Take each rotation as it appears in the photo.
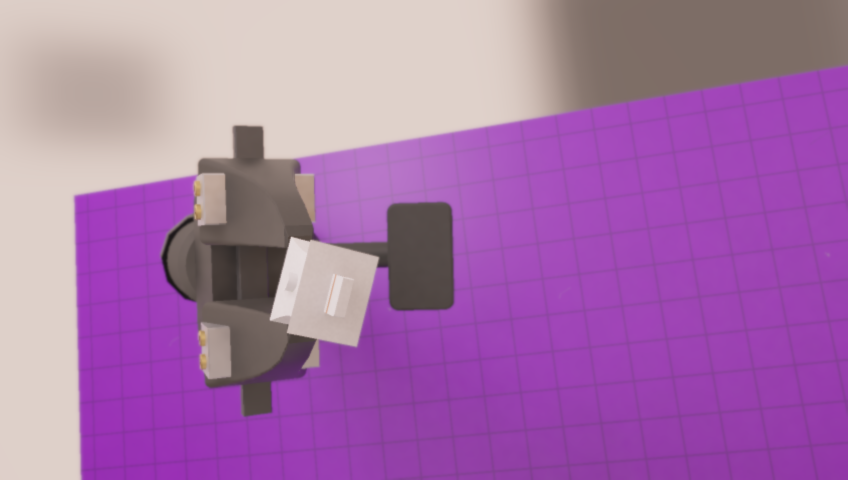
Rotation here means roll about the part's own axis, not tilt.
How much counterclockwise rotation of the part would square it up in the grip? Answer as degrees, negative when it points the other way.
16
